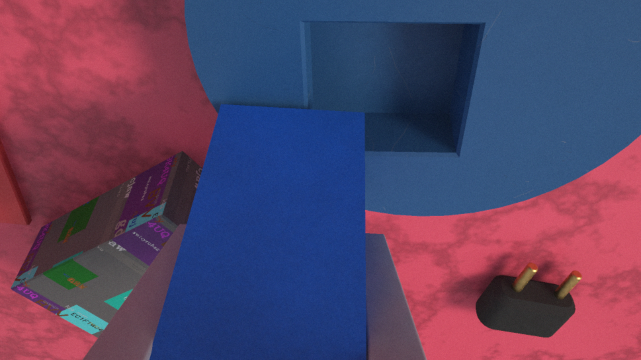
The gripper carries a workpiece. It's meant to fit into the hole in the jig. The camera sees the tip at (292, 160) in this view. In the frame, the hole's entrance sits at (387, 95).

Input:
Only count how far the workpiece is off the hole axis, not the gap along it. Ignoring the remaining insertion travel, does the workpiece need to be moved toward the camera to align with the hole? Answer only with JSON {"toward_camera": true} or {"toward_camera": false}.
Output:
{"toward_camera": true}
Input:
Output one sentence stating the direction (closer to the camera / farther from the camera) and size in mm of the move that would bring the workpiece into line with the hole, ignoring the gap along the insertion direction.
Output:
Move it 23.7 mm closer to the camera.
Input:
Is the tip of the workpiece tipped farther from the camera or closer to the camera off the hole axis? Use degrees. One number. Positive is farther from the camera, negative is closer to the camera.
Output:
1
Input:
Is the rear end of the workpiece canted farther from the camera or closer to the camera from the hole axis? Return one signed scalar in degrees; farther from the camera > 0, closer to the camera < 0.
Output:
-1
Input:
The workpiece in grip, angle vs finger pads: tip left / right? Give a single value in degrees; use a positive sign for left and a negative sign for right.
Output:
-1
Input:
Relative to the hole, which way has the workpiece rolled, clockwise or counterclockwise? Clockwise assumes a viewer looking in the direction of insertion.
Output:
Clockwise
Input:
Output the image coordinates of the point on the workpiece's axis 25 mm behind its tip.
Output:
(284, 225)
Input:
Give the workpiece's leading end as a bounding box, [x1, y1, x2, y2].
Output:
[220, 104, 364, 209]
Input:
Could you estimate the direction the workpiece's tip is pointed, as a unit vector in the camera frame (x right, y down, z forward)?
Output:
[0.03, -0.68, 0.73]
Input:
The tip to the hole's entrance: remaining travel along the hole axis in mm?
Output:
2.1 mm
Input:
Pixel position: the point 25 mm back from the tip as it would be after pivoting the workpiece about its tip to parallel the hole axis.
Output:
(285, 226)
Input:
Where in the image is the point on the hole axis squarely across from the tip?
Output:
(387, 100)
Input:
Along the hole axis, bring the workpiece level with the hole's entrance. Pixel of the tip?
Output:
(293, 155)
